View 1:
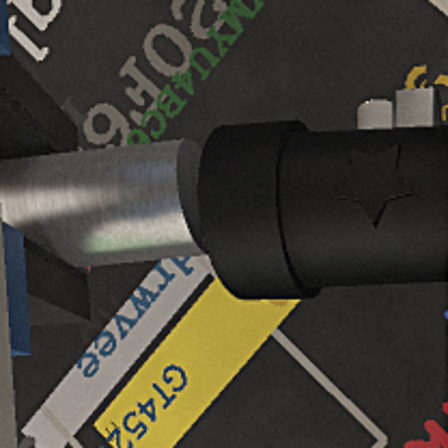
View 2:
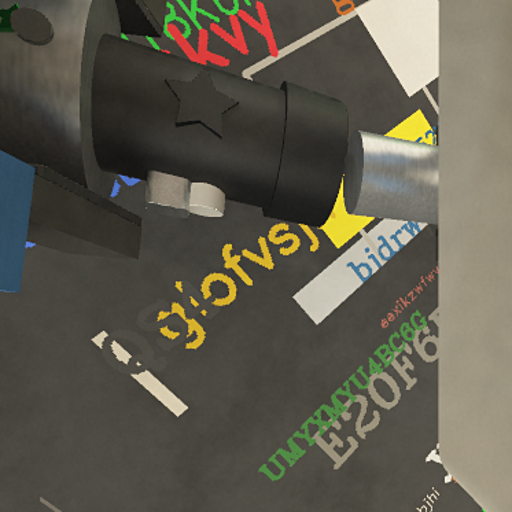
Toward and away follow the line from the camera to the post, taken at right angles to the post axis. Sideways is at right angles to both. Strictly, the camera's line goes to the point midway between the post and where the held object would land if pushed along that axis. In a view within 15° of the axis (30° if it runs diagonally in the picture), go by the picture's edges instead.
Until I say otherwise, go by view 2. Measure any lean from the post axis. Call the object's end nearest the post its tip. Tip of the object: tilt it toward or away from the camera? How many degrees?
Toward, 3°
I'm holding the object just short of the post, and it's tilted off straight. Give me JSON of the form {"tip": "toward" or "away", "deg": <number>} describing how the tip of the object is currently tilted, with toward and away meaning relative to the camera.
{"tip": "away", "deg": 3}
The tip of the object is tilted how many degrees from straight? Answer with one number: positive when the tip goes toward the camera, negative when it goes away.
-3°
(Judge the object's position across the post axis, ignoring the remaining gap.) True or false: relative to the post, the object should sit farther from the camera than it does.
False
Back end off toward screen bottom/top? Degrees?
Toward screen top, 6°
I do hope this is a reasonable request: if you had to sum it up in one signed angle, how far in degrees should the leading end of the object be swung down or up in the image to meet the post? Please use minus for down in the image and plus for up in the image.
+6°
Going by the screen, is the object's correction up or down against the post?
The correction is down on the screen.
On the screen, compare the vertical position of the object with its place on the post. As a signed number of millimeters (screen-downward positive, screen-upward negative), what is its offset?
-0.7 mm
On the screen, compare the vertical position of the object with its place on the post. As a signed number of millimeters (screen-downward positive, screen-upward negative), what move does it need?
+0.7 mm
